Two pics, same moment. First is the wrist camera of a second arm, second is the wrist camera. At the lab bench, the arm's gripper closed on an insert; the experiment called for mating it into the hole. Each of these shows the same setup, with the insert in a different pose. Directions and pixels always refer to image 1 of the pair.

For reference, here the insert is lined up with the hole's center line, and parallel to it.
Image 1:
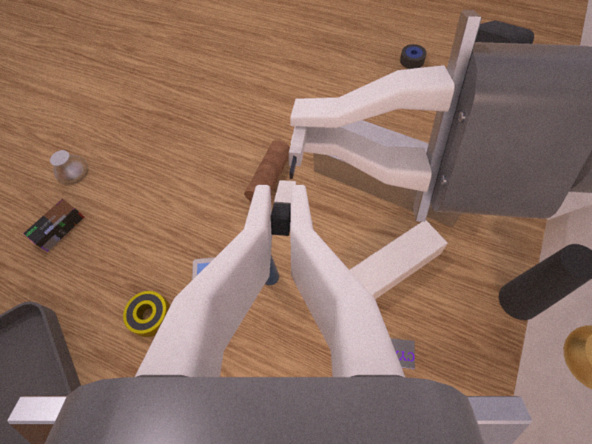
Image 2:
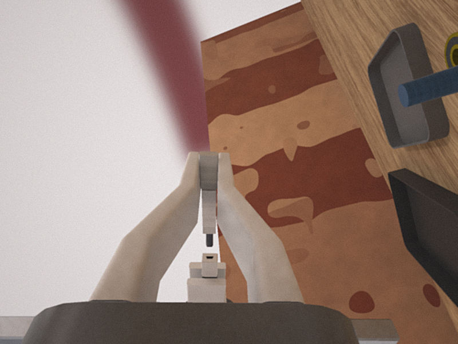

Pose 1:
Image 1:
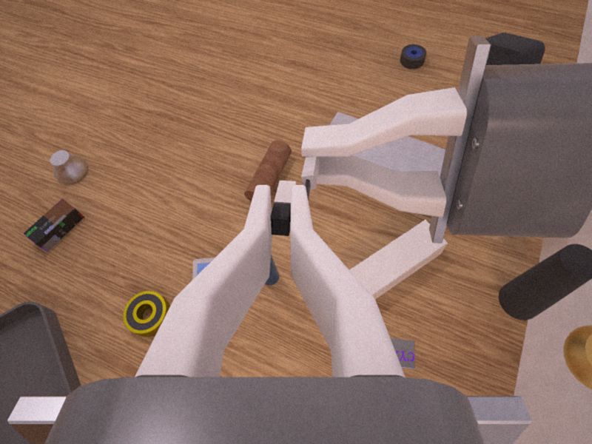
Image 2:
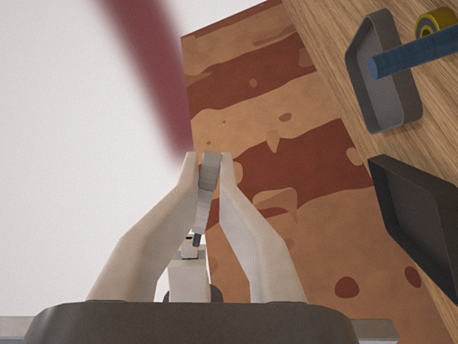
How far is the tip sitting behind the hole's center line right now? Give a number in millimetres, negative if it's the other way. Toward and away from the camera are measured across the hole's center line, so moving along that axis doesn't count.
3
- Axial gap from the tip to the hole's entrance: 2 mm

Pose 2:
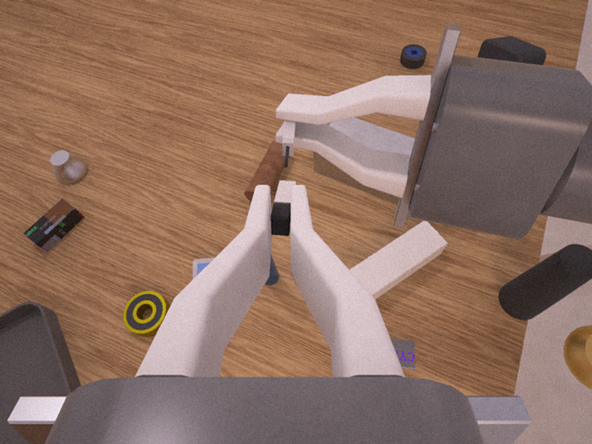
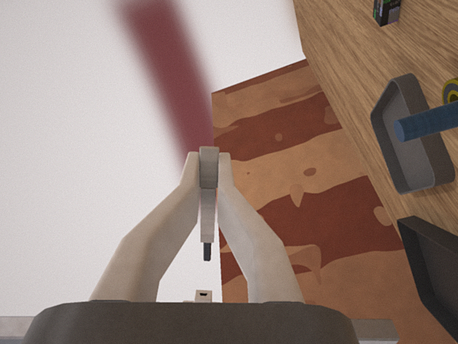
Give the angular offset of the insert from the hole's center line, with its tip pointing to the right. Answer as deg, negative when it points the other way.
4
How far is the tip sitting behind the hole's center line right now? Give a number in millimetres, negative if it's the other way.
2
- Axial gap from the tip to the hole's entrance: 23 mm

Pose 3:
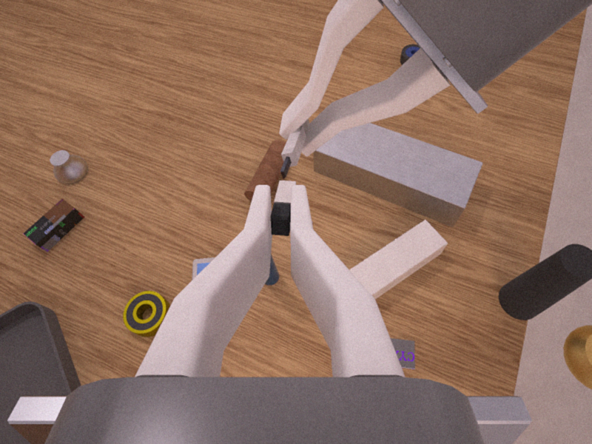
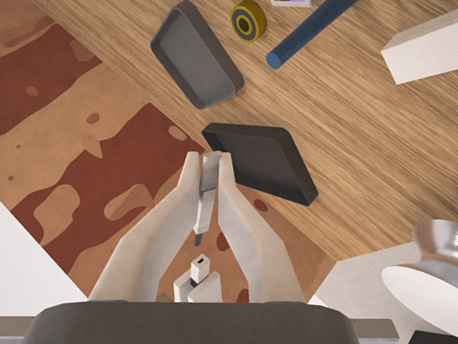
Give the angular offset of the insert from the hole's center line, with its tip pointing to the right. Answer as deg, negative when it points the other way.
-4
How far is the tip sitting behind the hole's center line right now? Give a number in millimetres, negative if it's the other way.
1
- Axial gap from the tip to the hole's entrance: 12 mm

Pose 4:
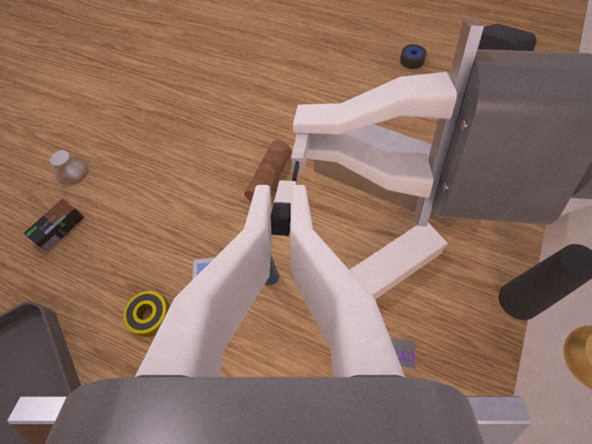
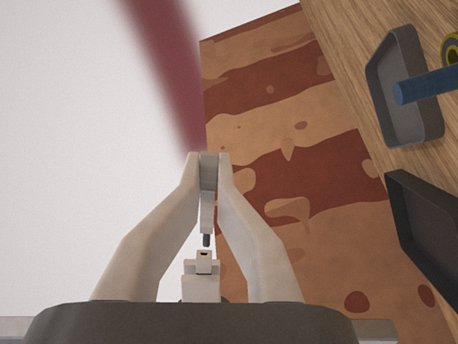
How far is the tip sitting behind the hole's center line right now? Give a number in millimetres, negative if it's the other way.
1
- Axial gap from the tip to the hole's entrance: 9 mm

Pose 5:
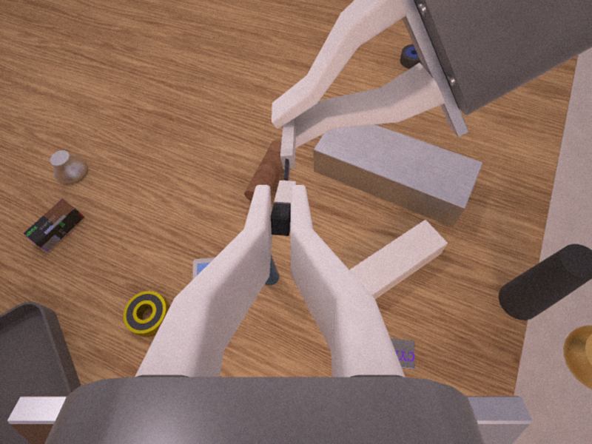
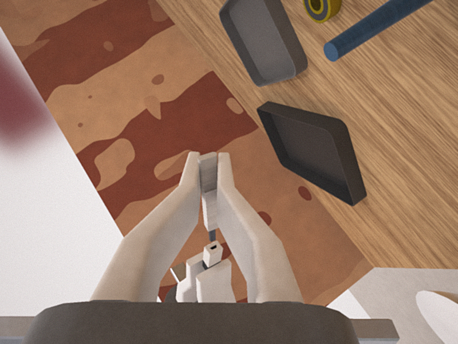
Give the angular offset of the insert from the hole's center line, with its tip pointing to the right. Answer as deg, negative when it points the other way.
6
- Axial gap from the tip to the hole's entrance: 6 mm
